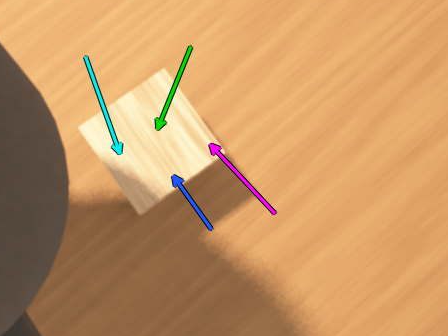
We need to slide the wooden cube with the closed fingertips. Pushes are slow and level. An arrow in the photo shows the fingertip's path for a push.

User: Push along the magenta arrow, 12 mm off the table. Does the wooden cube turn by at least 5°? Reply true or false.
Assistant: true
